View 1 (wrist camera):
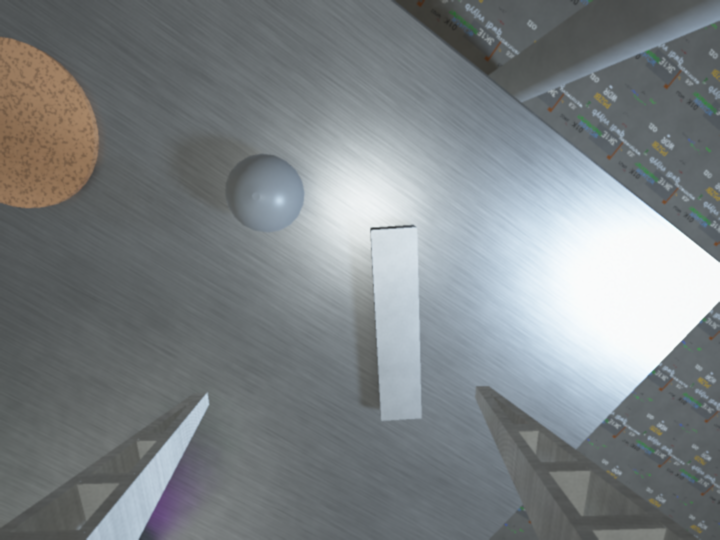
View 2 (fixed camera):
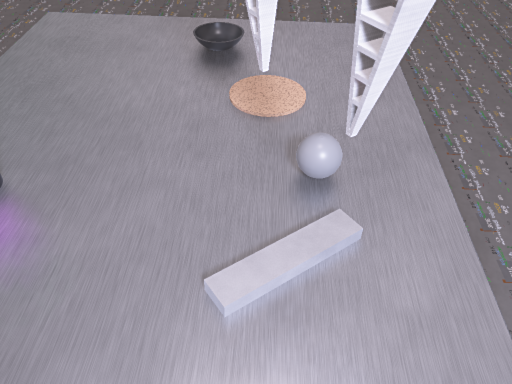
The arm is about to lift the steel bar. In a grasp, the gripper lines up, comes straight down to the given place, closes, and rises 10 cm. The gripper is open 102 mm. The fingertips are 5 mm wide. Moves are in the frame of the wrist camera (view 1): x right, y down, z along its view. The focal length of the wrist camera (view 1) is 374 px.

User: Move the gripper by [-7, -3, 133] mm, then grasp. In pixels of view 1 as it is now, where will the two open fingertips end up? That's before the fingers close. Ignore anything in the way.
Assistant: [272, 332] and [410, 329]

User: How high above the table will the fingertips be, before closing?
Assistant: 7 mm

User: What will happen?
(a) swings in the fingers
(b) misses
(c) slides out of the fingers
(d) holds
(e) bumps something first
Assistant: e

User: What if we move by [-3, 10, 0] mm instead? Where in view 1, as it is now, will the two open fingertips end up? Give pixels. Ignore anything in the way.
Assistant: [199, 423] and [467, 416]

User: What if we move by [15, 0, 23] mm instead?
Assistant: [263, 380] and [493, 375]

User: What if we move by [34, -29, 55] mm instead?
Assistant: [314, 307] and [507, 303]

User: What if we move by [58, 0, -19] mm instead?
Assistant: [361, 418] and [668, 410]
